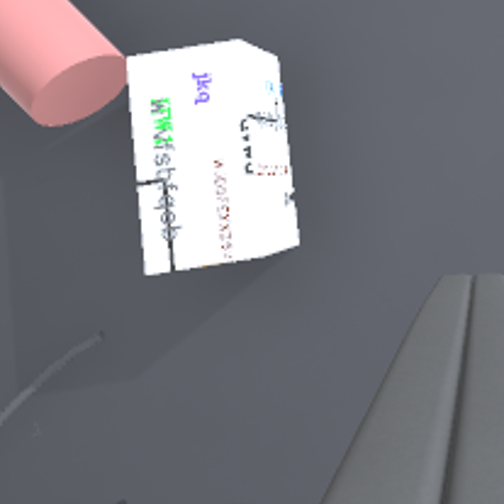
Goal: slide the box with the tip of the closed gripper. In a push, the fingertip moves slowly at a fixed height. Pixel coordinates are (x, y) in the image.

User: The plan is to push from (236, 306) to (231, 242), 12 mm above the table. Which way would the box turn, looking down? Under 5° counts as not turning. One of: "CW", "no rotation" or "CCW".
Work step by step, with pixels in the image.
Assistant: In the image, it goes mostly up.
The center of mass is at (217, 156). Projected to the push's height, it's at (224, 156).
The push's line passes through the center of mass.
Pushing up, through the center of mass, slides it with almost no turn.
Answer: no rotation
